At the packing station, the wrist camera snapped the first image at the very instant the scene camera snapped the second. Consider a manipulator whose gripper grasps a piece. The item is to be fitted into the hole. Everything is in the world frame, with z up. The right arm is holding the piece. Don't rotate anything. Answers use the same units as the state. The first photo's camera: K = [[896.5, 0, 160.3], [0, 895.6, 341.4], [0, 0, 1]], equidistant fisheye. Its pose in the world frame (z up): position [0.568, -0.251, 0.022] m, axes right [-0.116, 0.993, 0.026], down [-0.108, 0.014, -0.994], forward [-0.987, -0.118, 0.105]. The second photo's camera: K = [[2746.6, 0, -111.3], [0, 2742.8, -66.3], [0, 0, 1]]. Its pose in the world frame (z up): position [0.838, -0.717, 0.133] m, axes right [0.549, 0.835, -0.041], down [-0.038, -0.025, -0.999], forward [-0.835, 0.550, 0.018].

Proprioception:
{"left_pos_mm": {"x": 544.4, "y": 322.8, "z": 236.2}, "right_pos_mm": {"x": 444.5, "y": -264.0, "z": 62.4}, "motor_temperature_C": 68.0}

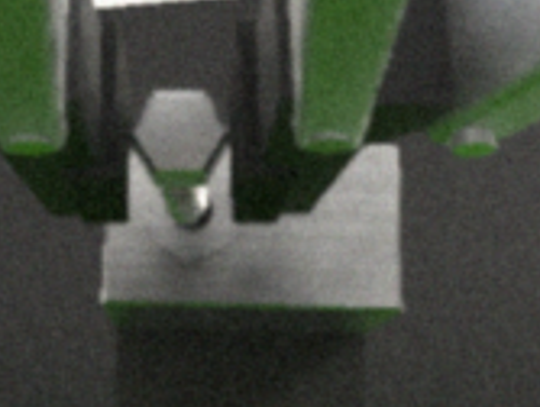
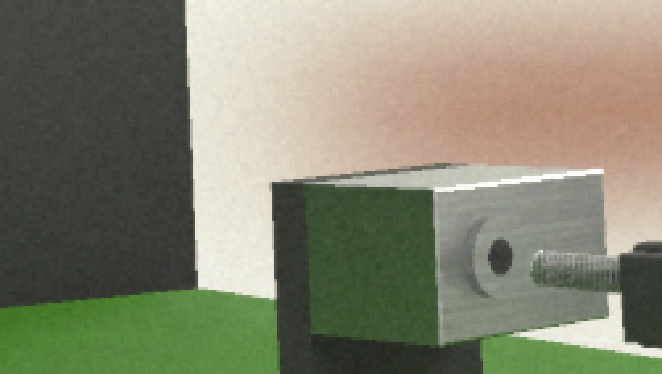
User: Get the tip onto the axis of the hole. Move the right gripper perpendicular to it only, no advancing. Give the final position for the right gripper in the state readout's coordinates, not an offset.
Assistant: {"x": 444.4, "y": -262.5, "z": 64.2}
